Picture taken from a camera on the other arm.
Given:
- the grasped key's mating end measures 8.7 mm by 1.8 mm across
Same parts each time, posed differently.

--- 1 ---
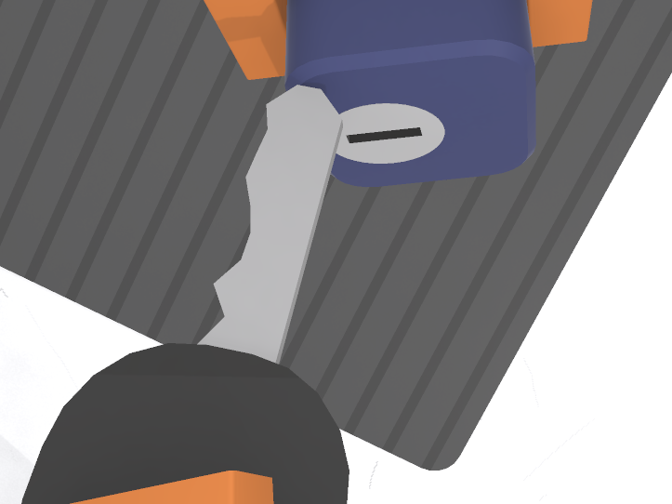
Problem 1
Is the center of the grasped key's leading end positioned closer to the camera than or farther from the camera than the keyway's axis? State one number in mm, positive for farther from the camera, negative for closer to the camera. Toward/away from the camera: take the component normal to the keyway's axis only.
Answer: -11
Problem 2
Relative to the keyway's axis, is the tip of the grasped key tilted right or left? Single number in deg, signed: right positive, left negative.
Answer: 14.1
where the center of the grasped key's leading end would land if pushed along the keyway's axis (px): [310, 87]

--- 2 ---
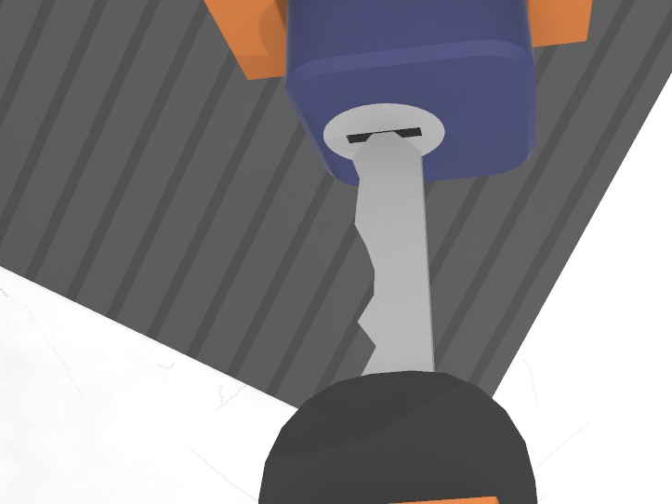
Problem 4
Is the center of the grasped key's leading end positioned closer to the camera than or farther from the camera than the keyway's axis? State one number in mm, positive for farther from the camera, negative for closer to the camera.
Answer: 0
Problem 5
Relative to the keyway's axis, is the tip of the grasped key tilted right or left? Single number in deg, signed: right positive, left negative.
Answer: 0.0
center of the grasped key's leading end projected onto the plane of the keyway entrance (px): [384, 135]

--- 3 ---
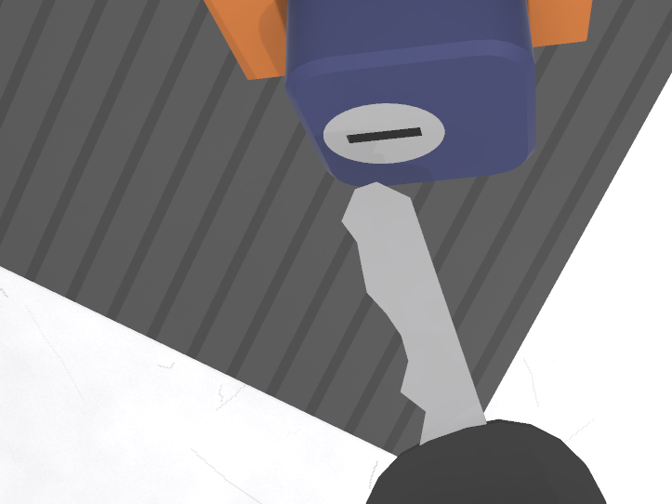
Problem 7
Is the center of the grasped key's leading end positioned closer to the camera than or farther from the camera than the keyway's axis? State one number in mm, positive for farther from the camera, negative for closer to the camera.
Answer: -1
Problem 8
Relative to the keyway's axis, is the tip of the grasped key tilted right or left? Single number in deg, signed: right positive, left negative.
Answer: -16.4
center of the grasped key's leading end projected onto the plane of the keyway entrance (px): [365, 130]
